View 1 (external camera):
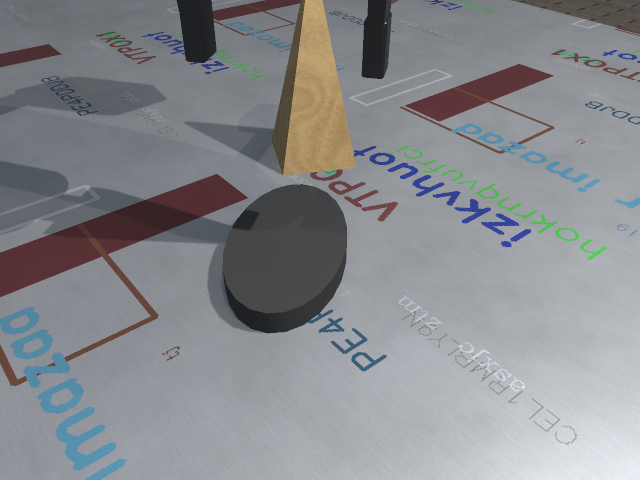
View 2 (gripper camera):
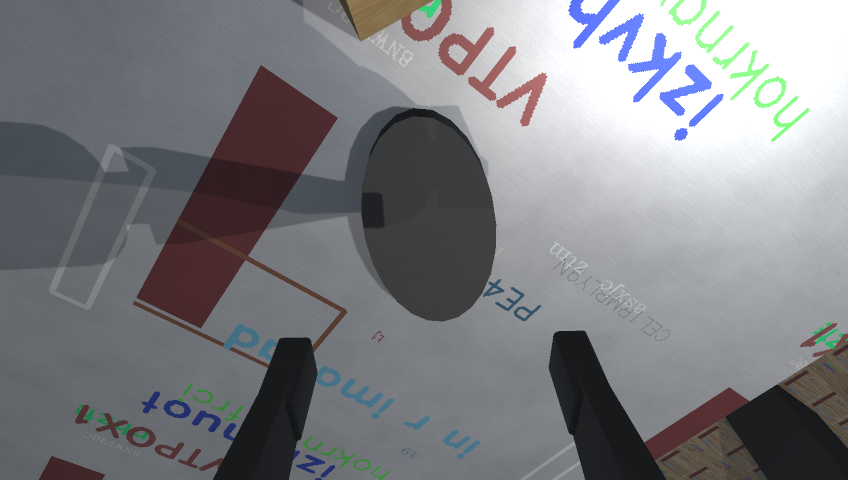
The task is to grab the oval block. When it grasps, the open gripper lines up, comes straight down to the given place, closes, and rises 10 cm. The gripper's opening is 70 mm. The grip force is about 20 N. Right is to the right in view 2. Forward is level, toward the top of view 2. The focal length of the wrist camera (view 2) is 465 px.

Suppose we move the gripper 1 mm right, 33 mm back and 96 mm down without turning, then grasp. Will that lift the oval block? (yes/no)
yes

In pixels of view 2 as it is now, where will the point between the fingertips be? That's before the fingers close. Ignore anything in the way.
(430, 264)

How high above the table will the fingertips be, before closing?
6 mm
